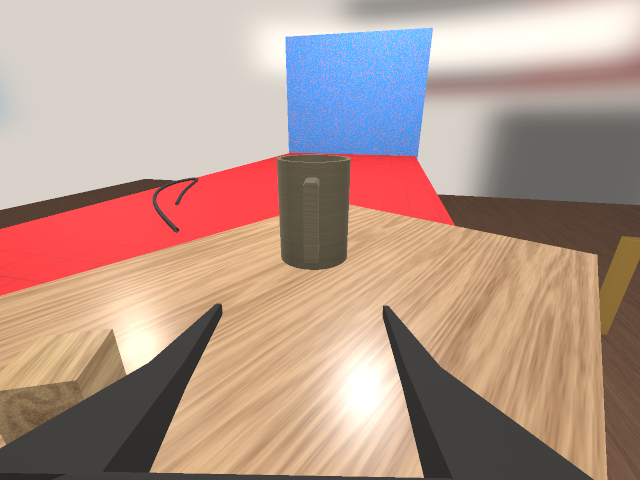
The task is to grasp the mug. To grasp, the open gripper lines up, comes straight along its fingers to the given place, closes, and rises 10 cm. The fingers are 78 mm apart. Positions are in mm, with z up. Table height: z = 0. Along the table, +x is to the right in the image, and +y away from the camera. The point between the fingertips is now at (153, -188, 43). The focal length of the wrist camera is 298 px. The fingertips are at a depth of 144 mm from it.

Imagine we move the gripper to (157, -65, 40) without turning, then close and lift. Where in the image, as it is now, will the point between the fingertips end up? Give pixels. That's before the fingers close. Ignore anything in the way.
(314, 230)

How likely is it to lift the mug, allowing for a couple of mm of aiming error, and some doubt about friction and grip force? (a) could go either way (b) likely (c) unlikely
b

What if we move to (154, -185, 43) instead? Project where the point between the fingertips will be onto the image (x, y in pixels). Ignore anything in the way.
(305, 305)

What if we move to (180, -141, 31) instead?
(348, 283)
